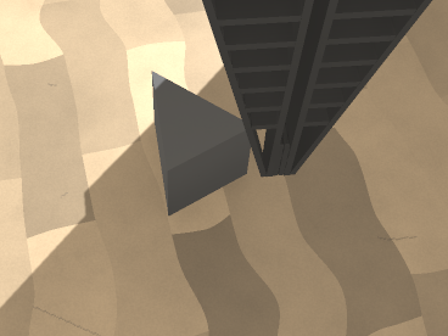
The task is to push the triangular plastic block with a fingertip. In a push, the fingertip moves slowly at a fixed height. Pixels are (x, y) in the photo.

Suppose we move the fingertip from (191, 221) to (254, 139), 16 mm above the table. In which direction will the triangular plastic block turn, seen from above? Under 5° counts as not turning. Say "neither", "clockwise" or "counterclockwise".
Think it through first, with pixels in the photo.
In the photo, it goes mostly up.
The center of mass is at (189, 146).
The push's line passes right of the center of mass.
Pushing up, right of the center of mass, turns it counterclockwise.
Answer: counterclockwise
